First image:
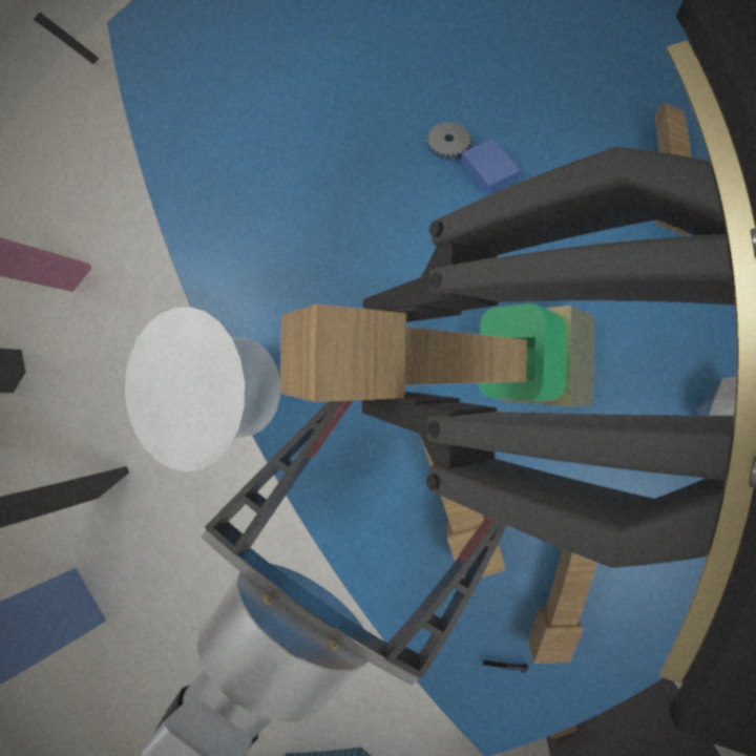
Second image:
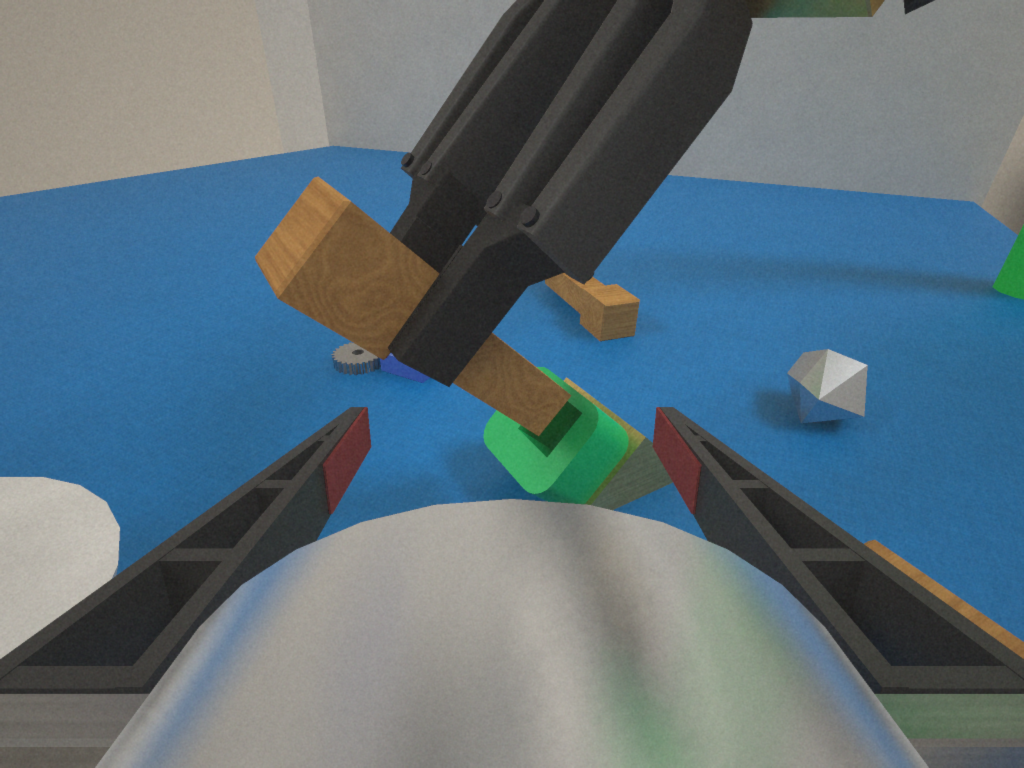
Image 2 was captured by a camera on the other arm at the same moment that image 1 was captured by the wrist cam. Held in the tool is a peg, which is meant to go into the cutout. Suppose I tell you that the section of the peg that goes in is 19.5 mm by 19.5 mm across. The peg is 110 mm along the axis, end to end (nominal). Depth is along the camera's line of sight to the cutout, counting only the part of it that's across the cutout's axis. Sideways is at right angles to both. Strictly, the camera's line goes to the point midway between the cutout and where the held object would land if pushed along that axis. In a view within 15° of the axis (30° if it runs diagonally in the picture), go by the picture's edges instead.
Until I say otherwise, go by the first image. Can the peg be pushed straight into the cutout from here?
No. Swing the peg's tail end 3 degrees up in the image, pivoting on its tip. Shift the peg 1.2 mm up in the image and 4.4 mm away from the camera. Then push it straight in.

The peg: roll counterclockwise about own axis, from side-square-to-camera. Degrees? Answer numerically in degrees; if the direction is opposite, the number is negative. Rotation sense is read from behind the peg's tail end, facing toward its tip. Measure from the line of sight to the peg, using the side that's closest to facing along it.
1

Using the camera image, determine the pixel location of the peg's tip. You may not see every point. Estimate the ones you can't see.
(511, 360)

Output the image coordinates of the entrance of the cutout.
(517, 358)

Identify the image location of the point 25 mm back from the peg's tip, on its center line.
(478, 359)

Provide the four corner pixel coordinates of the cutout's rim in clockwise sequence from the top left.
(501, 338), (535, 336), (534, 381), (499, 379)

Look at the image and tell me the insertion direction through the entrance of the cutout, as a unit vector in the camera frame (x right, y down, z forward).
[0.83, 0.04, 0.56]

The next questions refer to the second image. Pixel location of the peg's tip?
(541, 403)

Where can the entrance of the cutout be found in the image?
(548, 421)

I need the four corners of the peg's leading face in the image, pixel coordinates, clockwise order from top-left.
(543, 376), (569, 397), (540, 433), (516, 409)

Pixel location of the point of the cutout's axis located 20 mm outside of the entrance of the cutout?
(519, 401)

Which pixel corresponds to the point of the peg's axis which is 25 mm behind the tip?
(503, 377)

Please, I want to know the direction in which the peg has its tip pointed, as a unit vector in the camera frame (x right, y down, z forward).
[0.58, 0.40, 0.71]

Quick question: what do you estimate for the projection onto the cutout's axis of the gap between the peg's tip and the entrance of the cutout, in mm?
11.3

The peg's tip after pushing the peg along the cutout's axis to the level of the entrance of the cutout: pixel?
(557, 414)

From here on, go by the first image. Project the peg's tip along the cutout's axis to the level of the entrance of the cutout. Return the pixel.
(523, 362)

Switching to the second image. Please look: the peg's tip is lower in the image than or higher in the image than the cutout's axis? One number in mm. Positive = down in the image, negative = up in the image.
-4.1

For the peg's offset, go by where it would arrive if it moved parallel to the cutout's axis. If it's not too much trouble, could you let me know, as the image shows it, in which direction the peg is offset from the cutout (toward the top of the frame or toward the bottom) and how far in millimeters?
Toward the top of the frame, 4.1 mm
